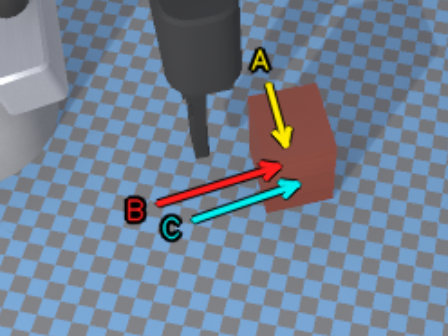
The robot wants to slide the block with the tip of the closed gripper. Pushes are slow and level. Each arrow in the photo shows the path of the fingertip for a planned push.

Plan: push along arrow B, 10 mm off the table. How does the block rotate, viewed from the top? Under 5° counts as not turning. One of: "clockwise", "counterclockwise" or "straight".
straight
